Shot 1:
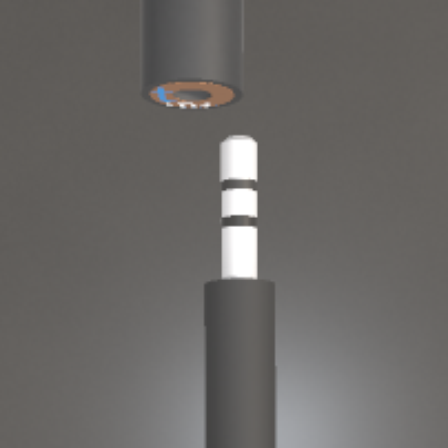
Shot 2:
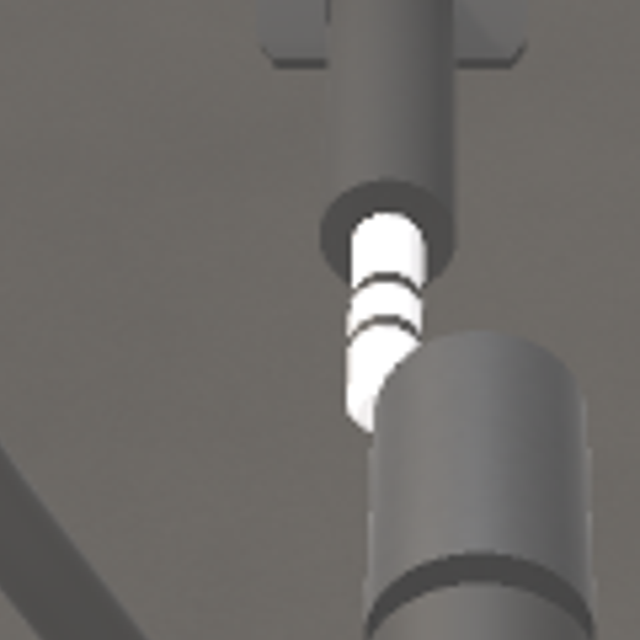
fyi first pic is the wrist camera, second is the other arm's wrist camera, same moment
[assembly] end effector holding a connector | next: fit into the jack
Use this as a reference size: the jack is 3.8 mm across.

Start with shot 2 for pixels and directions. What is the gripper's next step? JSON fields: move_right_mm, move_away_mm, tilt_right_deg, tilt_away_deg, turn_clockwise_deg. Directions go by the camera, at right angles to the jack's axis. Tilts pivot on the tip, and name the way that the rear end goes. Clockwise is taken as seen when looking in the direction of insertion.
{"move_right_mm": 4.4, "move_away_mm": -2.5, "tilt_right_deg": 1, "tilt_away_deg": 0, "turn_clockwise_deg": 0}
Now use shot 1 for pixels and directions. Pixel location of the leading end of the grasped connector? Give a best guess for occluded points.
[238, 138]
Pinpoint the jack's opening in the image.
[192, 94]
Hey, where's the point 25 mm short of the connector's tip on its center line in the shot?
[240, 397]
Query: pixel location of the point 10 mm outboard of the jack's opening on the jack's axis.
[191, 201]
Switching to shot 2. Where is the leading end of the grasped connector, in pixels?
[384, 411]
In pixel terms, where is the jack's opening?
[479, 417]
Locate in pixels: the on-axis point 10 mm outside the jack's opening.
[479, 287]
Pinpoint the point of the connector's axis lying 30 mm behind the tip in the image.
[391, 65]
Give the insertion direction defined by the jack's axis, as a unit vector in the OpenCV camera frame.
[0.00, 0.71, -0.70]
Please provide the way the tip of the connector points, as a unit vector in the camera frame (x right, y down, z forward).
[0.01, 0.71, -0.70]
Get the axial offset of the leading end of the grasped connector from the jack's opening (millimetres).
3.5 mm
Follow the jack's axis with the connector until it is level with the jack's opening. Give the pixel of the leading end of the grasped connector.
[382, 458]
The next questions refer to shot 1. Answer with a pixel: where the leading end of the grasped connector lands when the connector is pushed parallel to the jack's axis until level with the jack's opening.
[239, 102]
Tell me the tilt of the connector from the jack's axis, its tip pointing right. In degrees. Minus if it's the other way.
-1
